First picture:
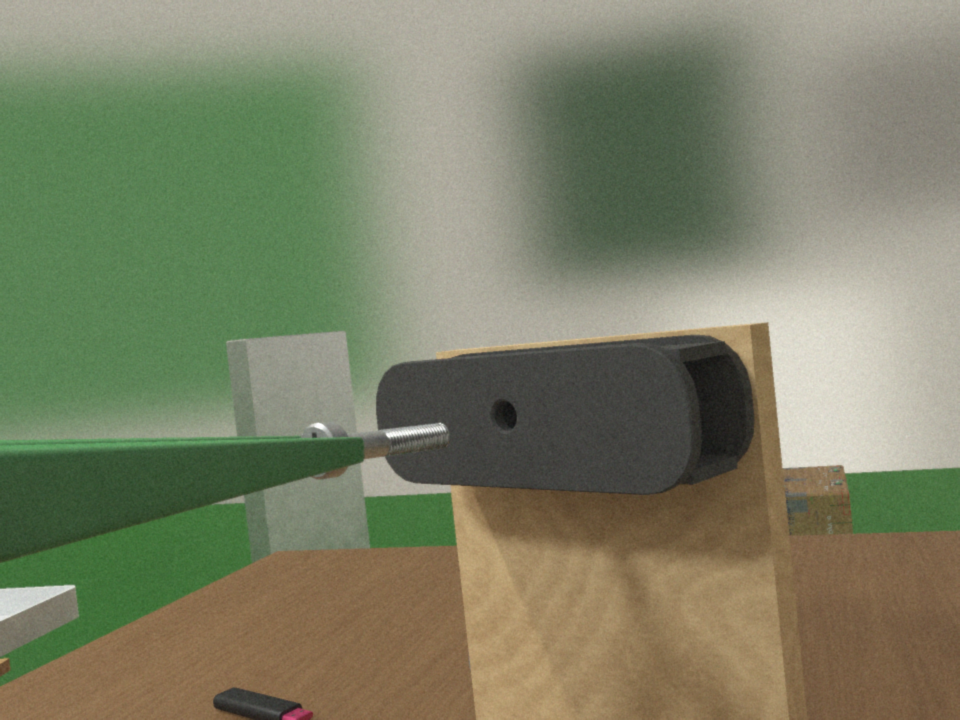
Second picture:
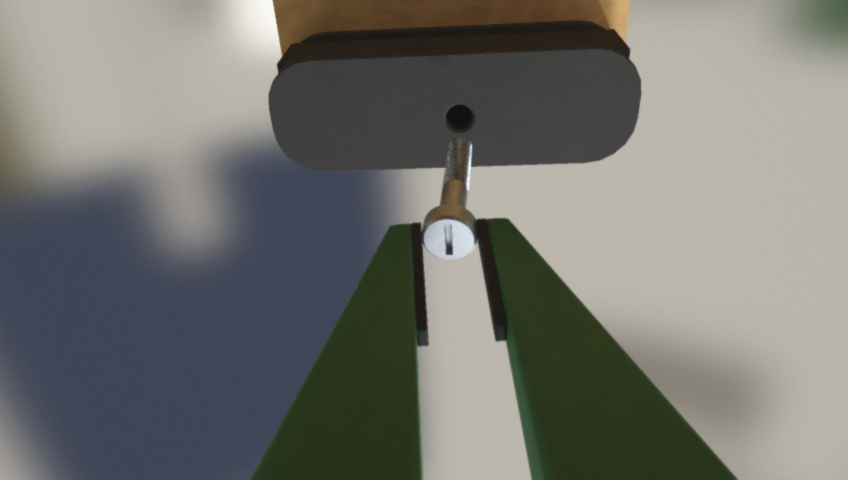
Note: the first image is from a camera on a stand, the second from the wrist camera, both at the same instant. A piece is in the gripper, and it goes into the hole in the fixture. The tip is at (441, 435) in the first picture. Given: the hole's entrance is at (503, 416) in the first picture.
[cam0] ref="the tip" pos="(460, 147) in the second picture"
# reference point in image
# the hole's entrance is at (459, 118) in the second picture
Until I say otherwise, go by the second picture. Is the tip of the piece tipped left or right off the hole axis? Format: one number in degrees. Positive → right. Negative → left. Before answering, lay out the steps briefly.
Tip at (460, 147)
30 mm back along its center line: (451, 216)
If it were straight, that would be at (462, 207)
The difference has a component of 11.2 px left
At about 4.74 px/mm, that's 11.2 / 4.74 = 2.4 mm
Its rear end leans asin(2.4 / 30) = 5° that way, so its tip points right
Answer: 5
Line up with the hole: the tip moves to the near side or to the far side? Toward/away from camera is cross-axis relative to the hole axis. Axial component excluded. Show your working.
The second picture: tip at (460, 147), hole at (459, 118)
The first picture: tip at (441, 435), hole at (503, 416)
Let g be the gap along the axis, d the offset away from the second picture's camera, and s the offset to the right in the second picture
s ≈ 0.0 mm
In the second picture it looks 7.1 mm out along the axis: 0.38 g + 0.92 d = 7.1
In the first picture it looks 15.2 mm out along the axis: 0.68 g - 0.09 d + 0.73 s = 15.2
Solving: g = 22.2 mm, d = -1.4 mm
Answer: Far side
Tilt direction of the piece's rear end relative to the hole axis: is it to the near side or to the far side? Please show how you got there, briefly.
If it were straight, the piece would be seen about 25° from end-on
It's seen about 29° from end-on
Its rear end leans 29 - 25 = 4° to the far side, so its tip points to the near side
Answer: Far side
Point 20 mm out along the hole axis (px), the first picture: (446, 428)
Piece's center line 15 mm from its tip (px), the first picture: (396, 441)
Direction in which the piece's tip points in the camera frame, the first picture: [0.63, -0.02, 0.77]
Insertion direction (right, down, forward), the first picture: [0.69, -0.10, 0.72]
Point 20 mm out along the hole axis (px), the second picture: (460, 148)
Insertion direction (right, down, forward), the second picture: [0.03, -0.55, 0.84]
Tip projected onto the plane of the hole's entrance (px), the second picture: (459, 113)
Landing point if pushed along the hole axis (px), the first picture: (504, 422)
